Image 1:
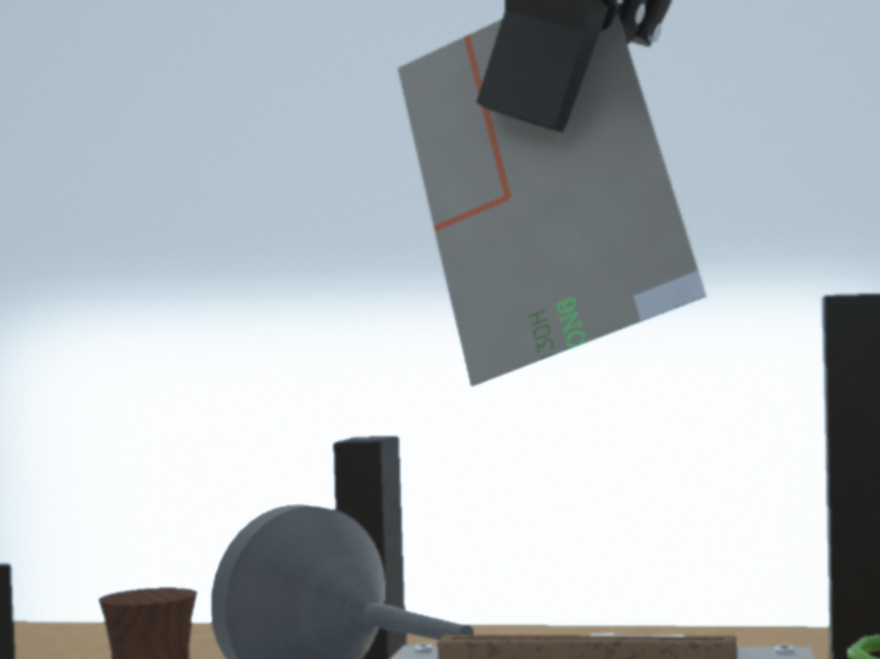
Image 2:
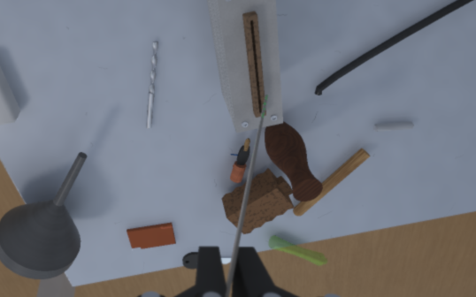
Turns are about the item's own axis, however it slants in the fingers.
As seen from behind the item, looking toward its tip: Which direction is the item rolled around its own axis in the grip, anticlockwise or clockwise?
anticlockwise
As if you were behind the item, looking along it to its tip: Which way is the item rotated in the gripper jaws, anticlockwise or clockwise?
anticlockwise
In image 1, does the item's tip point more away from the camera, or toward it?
toward
